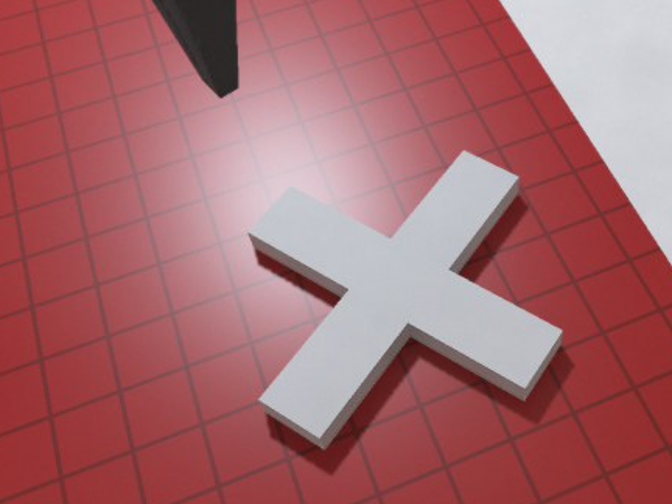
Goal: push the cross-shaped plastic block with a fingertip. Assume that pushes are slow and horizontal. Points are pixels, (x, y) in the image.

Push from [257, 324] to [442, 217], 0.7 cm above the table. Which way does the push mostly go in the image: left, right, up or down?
right

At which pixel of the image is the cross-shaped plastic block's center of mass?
[400, 286]

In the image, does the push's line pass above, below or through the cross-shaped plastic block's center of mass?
Above it

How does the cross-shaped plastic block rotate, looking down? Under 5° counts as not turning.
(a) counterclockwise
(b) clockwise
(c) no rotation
b
